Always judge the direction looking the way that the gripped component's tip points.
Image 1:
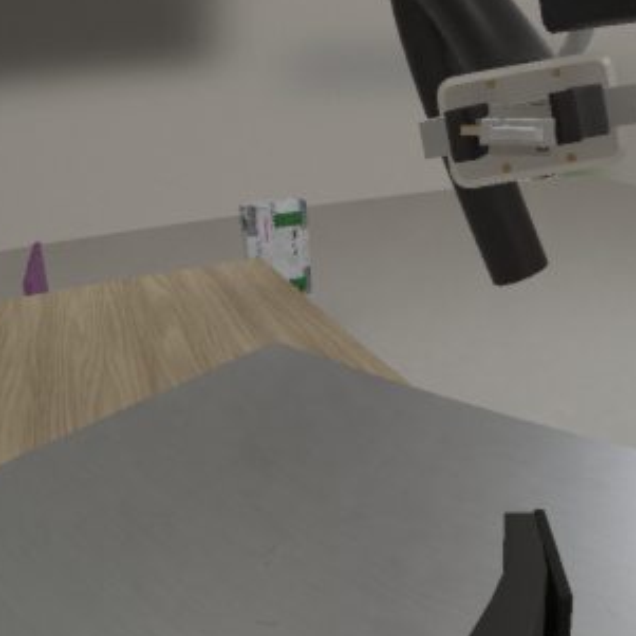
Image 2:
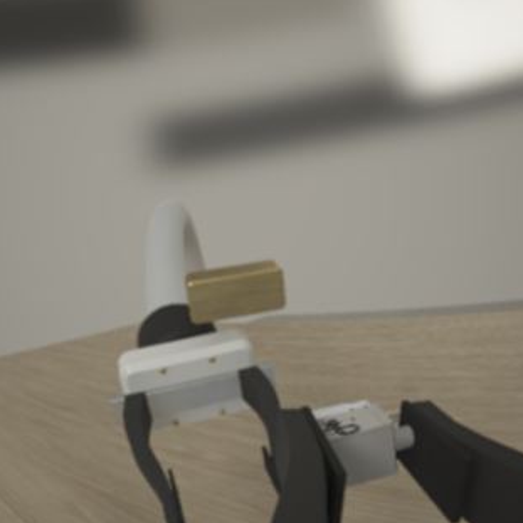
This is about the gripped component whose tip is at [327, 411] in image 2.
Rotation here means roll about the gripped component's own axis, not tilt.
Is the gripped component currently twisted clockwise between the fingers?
no
